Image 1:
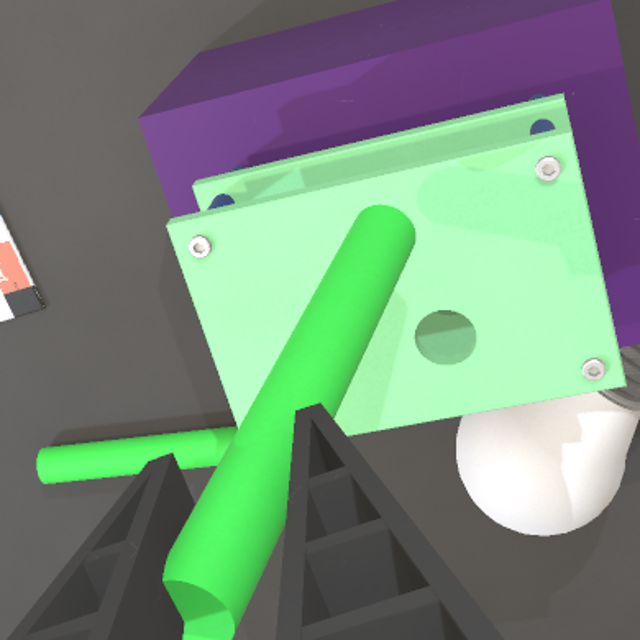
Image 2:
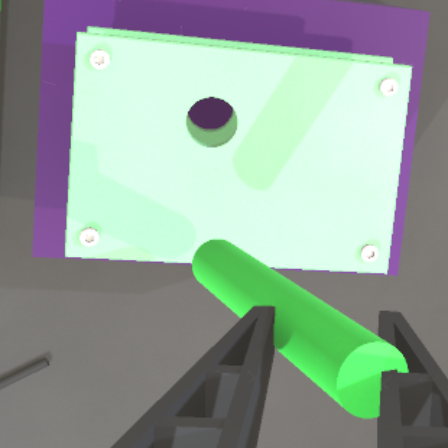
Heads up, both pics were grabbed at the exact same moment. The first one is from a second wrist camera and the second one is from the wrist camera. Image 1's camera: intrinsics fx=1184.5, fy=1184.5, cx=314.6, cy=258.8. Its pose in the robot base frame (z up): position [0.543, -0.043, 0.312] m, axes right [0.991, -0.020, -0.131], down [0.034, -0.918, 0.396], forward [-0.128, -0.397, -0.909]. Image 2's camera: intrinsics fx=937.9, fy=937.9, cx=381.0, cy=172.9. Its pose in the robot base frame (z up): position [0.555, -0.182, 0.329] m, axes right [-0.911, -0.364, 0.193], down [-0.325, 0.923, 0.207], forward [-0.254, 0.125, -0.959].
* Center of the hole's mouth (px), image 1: (445, 337)
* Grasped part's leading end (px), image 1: (384, 232)
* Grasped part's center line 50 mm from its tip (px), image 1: (293, 411)
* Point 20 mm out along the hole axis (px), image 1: (442, 388)
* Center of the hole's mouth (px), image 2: (211, 122)
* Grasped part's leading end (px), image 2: (216, 263)
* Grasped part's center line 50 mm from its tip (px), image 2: (287, 316)
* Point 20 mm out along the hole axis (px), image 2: (213, 136)
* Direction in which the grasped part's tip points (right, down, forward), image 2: [-0.42, -0.11, 0.90]
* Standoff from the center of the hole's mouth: 1.6 cm
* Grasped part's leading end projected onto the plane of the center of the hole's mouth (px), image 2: (215, 244)
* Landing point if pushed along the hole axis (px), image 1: (391, 201)
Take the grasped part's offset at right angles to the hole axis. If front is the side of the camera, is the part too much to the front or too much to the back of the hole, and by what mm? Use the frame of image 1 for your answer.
Too much to the front, 27 mm.
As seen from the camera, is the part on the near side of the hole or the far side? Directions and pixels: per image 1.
near
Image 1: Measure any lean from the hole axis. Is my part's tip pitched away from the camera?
No.
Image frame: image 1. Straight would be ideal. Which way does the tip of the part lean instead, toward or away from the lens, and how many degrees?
Toward the lens, 10.8°
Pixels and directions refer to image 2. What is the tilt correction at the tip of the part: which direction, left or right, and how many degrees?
Right, 13.6°
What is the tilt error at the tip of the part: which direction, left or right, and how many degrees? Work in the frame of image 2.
Left, 13.6°
